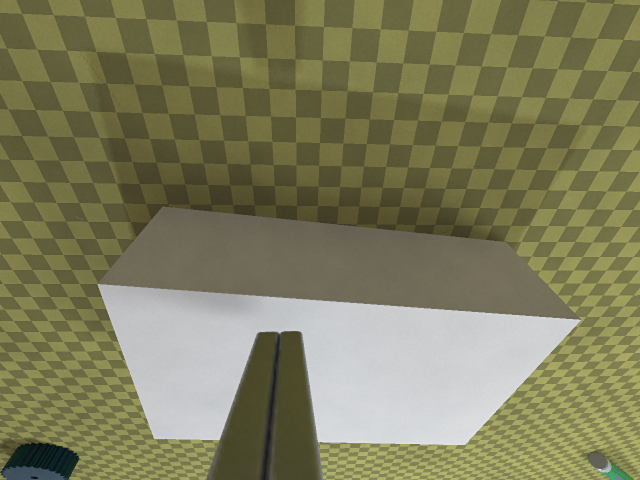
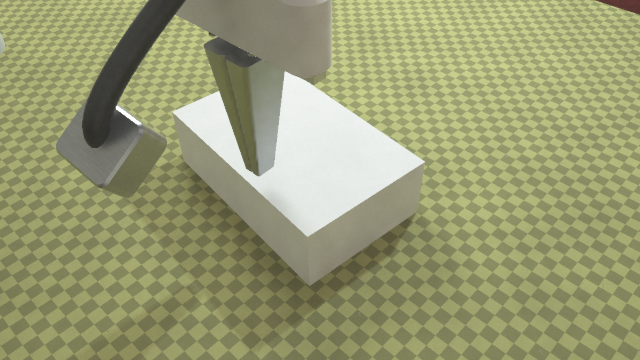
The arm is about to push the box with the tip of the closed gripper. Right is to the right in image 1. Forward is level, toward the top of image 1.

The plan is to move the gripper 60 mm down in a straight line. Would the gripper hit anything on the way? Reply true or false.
true
